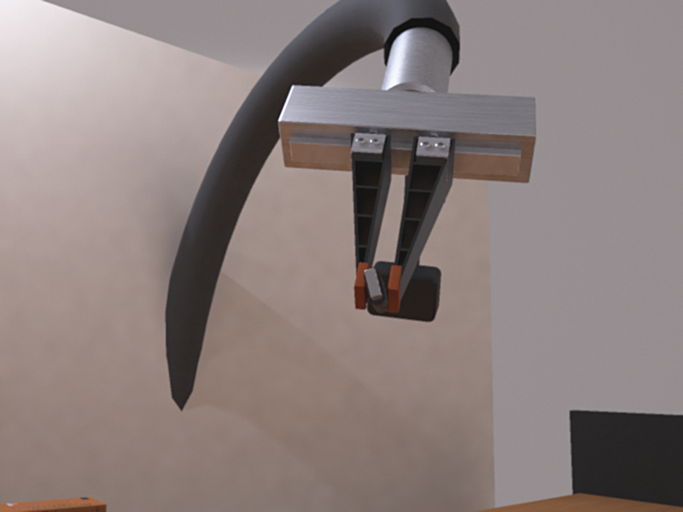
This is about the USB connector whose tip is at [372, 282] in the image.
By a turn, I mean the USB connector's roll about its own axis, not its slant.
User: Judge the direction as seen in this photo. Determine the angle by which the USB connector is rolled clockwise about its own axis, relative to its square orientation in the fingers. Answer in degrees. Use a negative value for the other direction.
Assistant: -20
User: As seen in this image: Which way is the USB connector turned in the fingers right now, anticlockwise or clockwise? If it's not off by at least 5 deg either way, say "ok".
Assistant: anticlockwise
